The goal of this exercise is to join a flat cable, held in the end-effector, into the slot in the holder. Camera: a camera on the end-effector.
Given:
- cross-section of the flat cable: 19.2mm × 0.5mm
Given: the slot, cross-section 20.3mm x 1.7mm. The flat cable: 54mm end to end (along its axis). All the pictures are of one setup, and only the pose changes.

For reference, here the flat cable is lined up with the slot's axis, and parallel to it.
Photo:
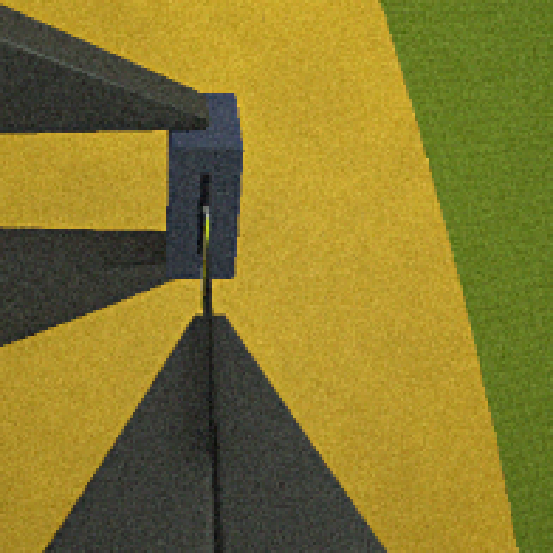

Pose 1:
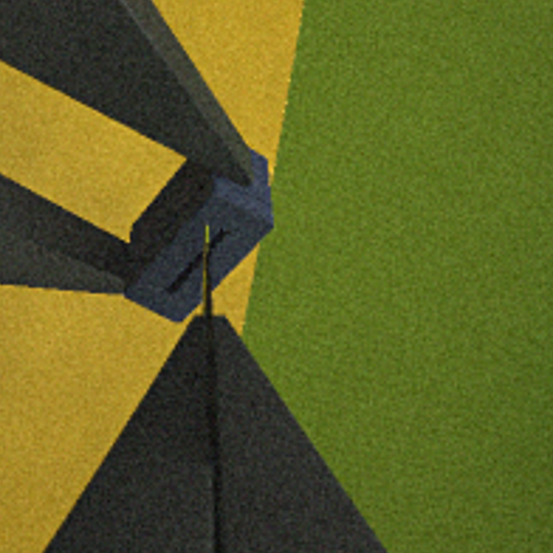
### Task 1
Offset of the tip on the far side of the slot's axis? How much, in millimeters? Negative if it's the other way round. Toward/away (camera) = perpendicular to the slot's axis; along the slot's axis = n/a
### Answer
-2.6

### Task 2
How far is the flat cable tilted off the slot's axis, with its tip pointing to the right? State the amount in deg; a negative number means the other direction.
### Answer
-2

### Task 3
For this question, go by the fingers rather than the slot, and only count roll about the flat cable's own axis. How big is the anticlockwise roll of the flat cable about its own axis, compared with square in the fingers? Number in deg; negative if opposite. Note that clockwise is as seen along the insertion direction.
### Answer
0

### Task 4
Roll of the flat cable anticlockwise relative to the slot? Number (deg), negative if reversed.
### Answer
33

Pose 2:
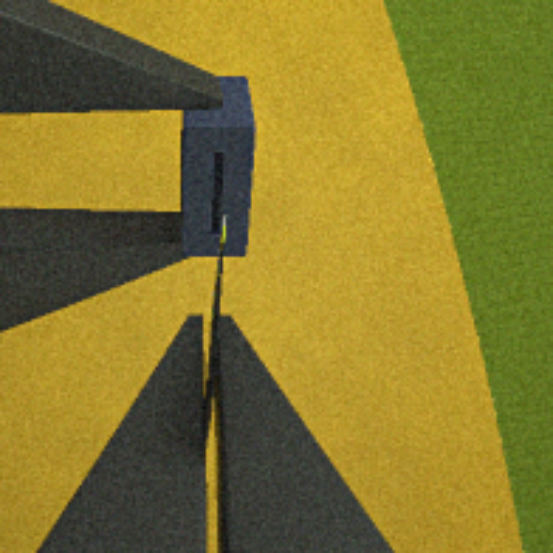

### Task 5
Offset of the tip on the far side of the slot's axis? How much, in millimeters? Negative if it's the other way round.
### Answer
3.5

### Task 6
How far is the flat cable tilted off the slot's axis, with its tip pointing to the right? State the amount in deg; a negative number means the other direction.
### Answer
4

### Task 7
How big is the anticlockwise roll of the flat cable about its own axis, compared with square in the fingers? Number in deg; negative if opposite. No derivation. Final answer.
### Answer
-4

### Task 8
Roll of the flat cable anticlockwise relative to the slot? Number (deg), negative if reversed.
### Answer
-4

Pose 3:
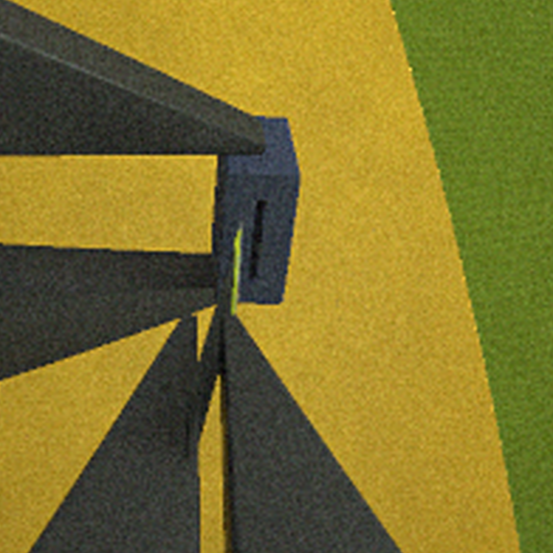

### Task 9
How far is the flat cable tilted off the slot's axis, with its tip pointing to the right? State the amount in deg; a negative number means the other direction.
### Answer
10

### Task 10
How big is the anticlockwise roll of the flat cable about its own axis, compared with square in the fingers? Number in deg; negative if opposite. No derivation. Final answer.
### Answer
-1

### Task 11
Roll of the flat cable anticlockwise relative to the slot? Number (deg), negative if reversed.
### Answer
1

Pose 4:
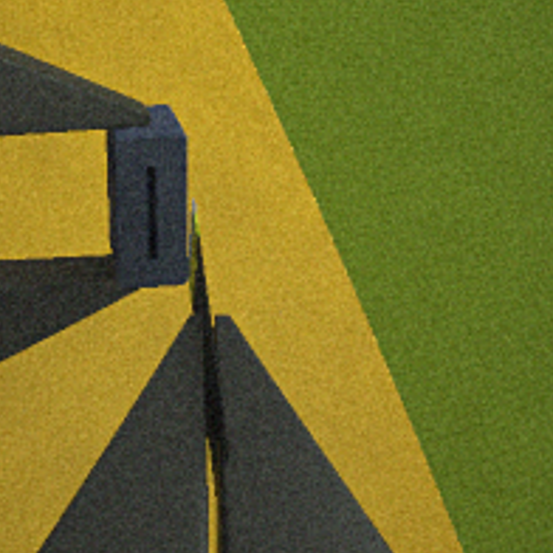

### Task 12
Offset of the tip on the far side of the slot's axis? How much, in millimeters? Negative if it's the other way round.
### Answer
2.2

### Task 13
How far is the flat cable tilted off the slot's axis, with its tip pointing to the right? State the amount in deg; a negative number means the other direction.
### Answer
10

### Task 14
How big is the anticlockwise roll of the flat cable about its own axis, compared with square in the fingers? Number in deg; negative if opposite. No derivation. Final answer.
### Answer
-1

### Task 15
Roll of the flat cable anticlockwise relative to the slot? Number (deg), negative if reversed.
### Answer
0
